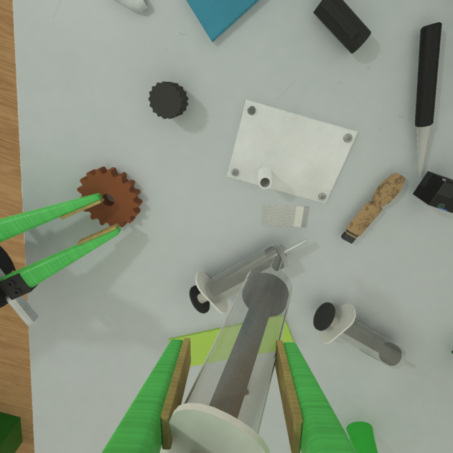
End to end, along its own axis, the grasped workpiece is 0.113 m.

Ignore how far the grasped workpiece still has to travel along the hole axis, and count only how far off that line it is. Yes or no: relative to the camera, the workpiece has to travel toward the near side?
Yes
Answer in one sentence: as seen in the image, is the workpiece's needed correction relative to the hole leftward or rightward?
Its needed correction is leftward.
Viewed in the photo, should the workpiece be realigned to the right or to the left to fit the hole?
Left
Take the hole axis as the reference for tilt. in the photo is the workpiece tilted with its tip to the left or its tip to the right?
right
